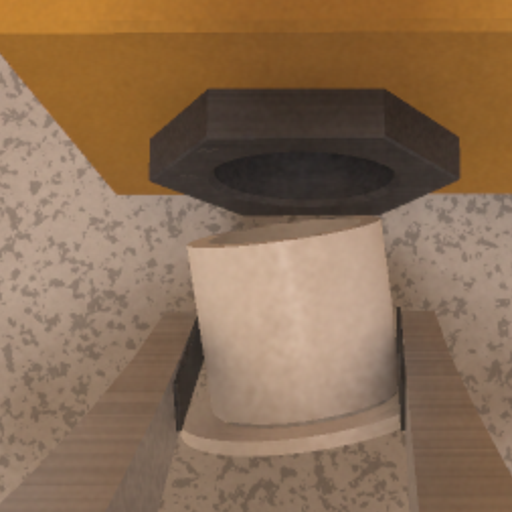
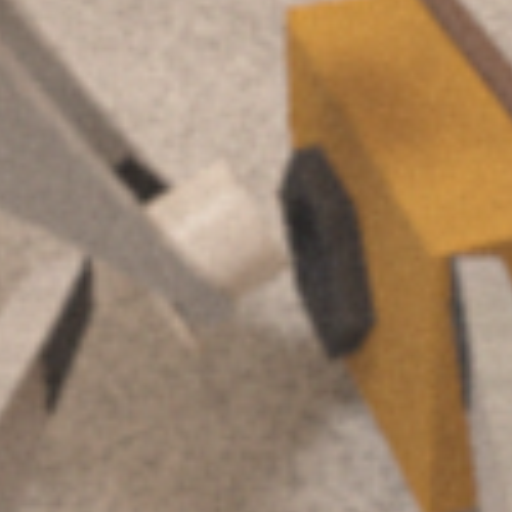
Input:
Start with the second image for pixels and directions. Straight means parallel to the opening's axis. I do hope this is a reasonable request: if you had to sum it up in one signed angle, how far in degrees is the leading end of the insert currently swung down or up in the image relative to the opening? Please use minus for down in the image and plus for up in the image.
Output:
+20°

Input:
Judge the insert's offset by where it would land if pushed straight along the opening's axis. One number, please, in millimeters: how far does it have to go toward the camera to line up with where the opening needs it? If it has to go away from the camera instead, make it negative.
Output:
-8.0 mm

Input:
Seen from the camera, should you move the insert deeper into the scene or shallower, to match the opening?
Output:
Deeper

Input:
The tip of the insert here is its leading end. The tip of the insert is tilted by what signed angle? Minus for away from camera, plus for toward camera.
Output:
+8°

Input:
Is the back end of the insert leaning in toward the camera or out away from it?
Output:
away

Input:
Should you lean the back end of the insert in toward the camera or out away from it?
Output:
toward

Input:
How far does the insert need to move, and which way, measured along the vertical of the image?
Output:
12.2 mm toward the bottom

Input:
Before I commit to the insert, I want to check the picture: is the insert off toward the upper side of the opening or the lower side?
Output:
It's off toward the upper side in the picture.
